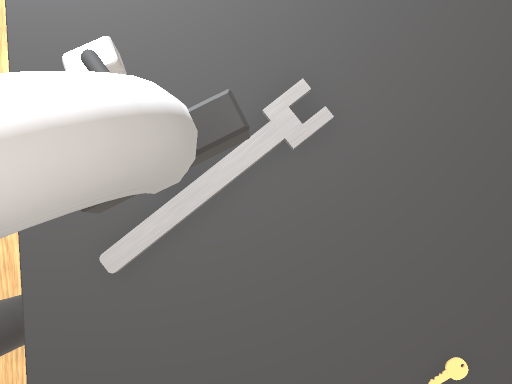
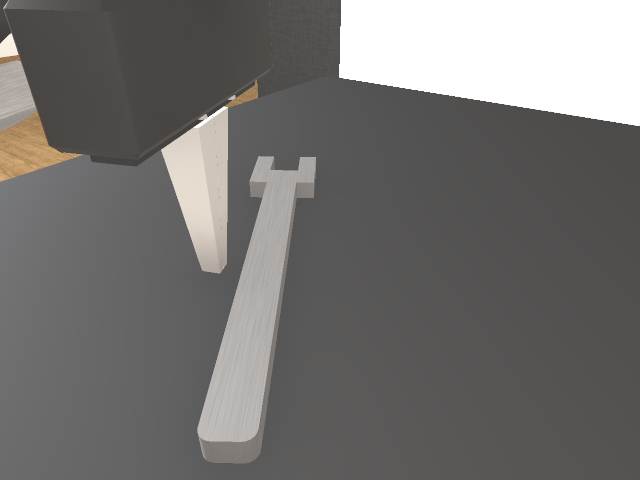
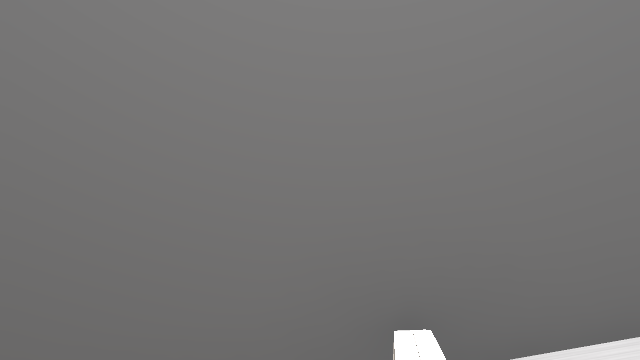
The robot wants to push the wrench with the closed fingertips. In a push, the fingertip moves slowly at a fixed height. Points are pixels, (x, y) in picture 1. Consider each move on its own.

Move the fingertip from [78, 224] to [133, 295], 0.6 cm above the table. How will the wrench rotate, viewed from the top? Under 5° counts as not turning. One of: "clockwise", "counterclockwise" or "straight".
counterclockwise

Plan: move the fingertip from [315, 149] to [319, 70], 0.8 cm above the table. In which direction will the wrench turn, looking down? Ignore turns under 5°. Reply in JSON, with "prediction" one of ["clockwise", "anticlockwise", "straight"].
{"prediction": "anticlockwise"}

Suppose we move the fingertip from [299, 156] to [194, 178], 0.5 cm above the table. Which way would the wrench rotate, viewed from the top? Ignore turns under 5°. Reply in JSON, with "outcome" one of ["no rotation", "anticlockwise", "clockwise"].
{"outcome": "no rotation"}

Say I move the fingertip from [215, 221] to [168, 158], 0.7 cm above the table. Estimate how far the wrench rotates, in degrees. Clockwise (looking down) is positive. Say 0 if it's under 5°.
28

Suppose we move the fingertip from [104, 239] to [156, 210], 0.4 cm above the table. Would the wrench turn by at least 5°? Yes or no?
No

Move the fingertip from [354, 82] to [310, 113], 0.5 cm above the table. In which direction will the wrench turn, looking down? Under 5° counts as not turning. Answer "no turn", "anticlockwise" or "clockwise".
no turn
